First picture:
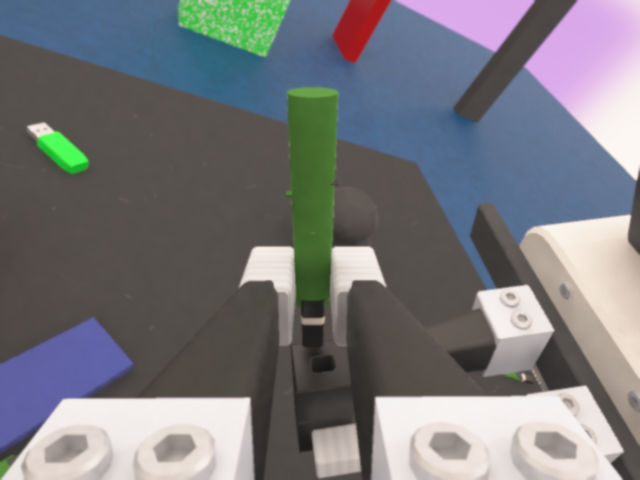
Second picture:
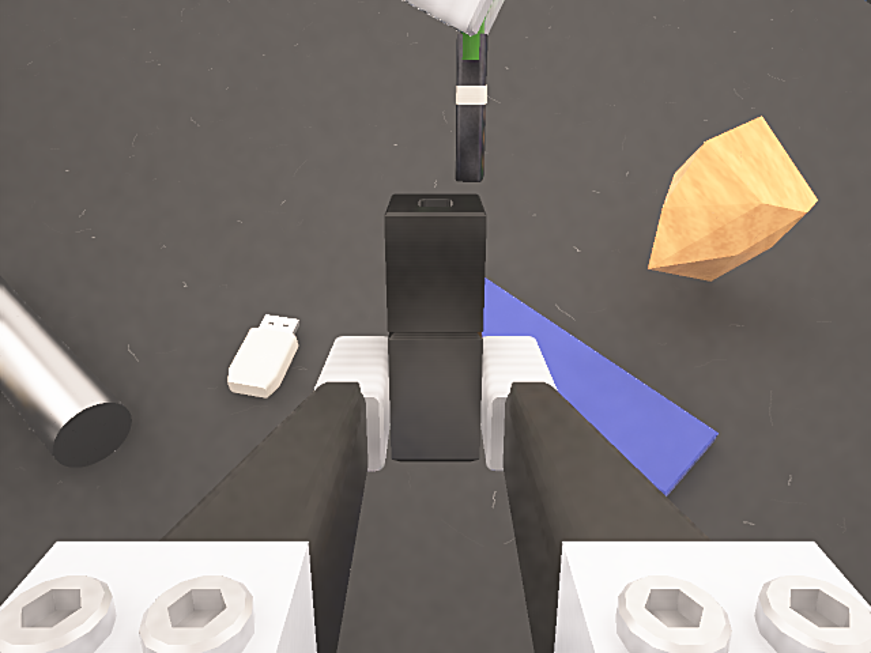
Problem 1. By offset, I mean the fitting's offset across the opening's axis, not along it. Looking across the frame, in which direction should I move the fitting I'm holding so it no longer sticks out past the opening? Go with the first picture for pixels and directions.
To the right.
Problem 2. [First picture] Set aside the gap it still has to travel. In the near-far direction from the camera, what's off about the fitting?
It's too far from the camera.
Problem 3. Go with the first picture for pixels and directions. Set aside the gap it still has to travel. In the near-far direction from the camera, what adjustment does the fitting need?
Move it nearer the camera.
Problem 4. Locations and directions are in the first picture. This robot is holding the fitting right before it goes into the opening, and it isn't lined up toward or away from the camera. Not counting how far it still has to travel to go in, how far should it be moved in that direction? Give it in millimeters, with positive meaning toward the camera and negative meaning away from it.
+4.4 mm
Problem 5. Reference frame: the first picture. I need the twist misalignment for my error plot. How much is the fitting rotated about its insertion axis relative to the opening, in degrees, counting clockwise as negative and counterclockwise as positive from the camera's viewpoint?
-7°
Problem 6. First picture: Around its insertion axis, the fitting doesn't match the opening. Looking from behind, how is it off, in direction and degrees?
Clockwise by 7°
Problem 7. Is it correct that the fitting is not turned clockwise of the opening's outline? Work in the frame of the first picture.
No
